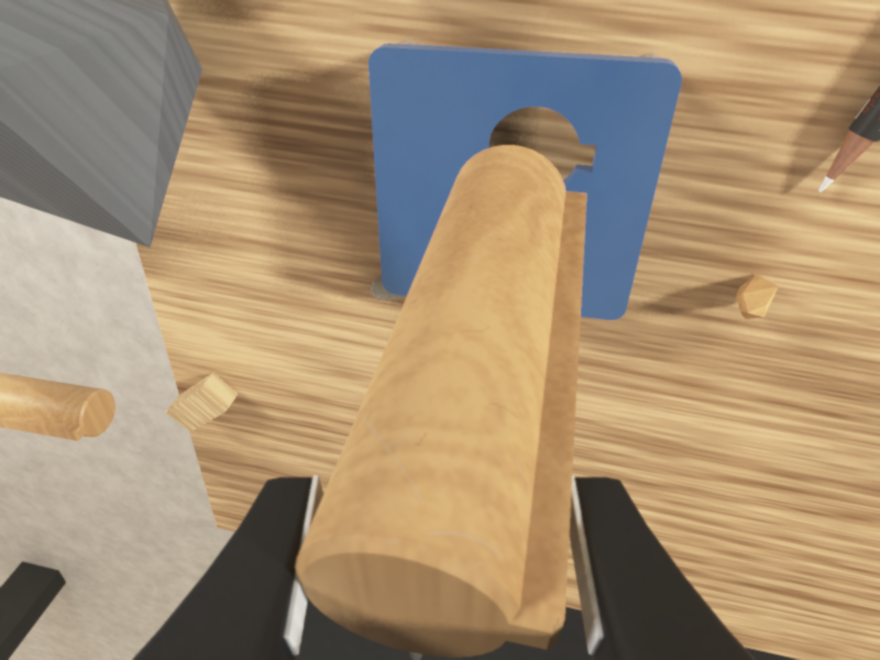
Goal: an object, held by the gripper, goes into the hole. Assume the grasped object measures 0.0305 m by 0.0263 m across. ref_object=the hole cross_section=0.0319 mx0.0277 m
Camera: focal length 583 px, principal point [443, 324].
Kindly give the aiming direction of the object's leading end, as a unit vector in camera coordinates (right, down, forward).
[0.21, -0.64, 0.74]
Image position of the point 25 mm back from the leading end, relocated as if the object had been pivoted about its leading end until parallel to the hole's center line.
[496, 248]
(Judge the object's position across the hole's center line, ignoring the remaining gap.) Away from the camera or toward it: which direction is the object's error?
Toward the camera.
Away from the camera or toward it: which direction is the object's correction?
Away from the camera.
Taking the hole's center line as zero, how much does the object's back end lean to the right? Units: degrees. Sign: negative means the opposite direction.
0
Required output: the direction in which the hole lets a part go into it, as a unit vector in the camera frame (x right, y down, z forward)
[0.19, -0.59, 0.79]
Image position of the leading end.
[509, 196]
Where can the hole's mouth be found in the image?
[532, 154]
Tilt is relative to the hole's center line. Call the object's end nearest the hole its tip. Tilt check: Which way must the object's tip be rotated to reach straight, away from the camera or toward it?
The tip must be rotated 4° away from the camera.
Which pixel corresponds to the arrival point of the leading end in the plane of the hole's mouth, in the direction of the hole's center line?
[524, 135]
